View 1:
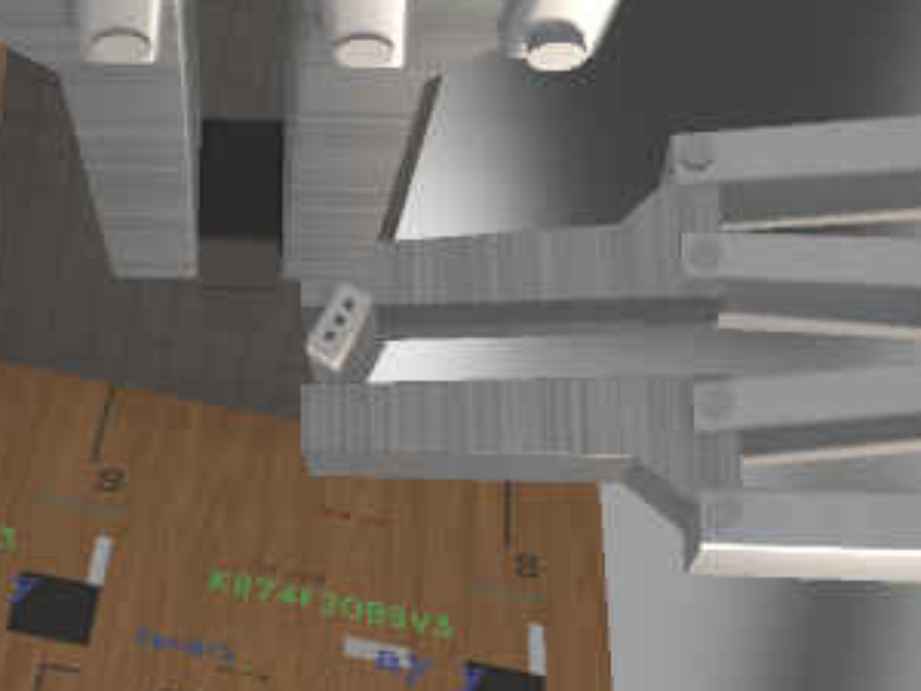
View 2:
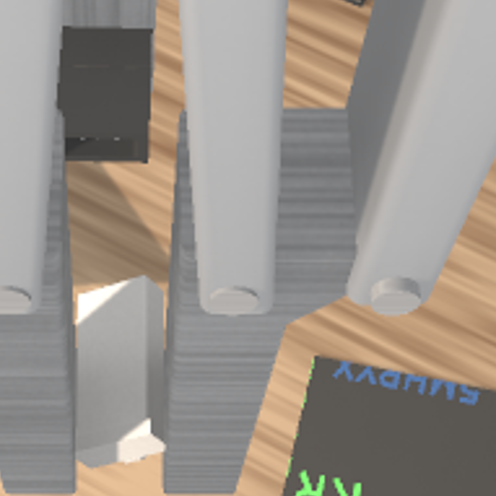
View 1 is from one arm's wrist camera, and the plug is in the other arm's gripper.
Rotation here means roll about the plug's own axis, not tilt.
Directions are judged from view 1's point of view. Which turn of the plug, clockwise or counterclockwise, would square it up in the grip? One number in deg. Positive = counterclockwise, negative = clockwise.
30.7
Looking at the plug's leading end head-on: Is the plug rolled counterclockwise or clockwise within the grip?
clockwise
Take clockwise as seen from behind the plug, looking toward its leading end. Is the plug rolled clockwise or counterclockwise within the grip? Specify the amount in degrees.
counterclockwise, 30.7°
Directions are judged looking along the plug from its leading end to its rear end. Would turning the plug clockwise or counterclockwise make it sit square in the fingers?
counterclockwise
